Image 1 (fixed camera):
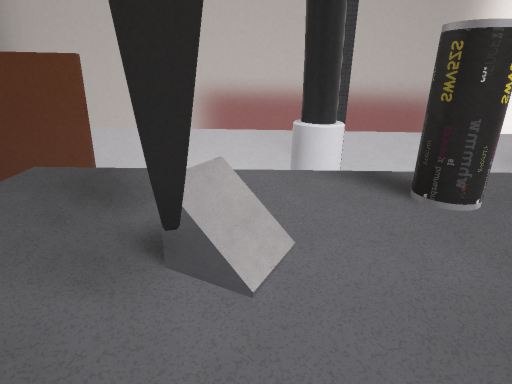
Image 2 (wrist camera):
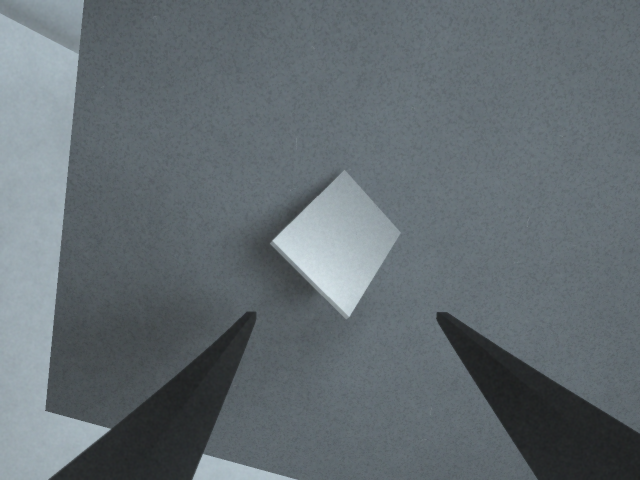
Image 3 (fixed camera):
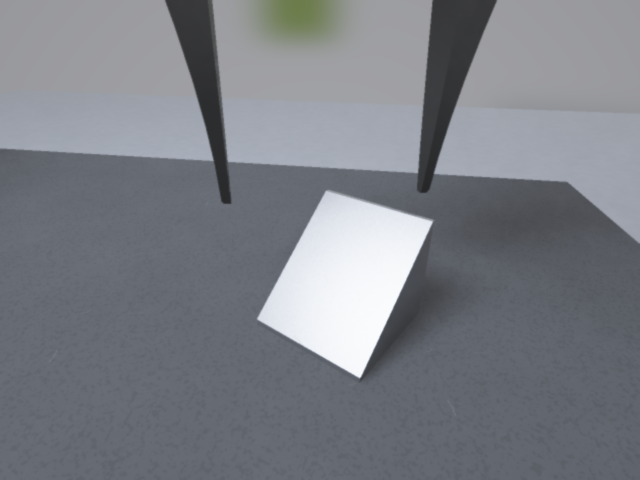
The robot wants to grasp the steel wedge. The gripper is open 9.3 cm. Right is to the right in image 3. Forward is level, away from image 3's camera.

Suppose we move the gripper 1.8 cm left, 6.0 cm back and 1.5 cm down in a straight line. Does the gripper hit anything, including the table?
Yes.
